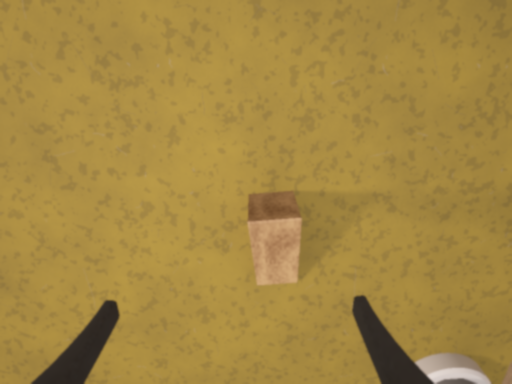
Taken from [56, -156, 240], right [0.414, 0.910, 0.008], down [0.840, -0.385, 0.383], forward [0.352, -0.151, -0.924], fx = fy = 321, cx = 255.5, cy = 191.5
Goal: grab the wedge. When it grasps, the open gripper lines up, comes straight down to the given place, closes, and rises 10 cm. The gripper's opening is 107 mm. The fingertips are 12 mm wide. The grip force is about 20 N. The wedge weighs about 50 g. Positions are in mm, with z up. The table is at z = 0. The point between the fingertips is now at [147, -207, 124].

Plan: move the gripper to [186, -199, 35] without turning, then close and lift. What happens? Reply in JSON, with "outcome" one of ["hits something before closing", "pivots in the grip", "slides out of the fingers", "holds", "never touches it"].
{"outcome": "never touches it"}

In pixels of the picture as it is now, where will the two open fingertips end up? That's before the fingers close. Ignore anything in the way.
[202, 256] and [344, 253]

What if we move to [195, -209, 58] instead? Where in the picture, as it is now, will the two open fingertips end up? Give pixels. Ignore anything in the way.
[190, 290] and [343, 287]

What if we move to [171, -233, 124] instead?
[100, 360] and [316, 356]
